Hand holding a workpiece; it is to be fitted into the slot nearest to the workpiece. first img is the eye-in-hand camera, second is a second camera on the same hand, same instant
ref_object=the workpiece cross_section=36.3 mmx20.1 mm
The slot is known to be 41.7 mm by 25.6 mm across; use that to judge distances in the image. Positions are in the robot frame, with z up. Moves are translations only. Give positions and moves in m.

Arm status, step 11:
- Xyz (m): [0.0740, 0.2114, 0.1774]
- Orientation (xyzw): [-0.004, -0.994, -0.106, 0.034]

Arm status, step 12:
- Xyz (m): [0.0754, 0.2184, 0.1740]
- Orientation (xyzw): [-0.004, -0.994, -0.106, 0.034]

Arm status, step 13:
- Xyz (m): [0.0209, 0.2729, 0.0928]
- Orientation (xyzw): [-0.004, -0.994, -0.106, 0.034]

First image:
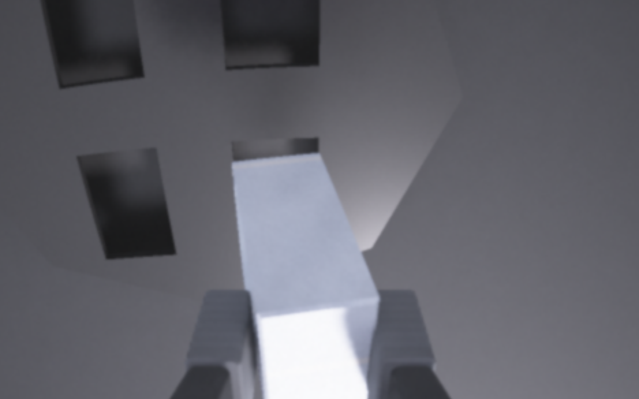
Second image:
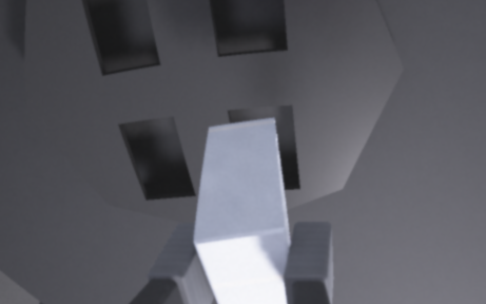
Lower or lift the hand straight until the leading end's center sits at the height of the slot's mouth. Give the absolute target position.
[0.0209, 0.2729, 0.0584]
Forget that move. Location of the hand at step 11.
[0.0740, 0.2114, 0.1774]
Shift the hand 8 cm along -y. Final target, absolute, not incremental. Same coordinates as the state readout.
[0.0209, 0.1929, 0.0928]
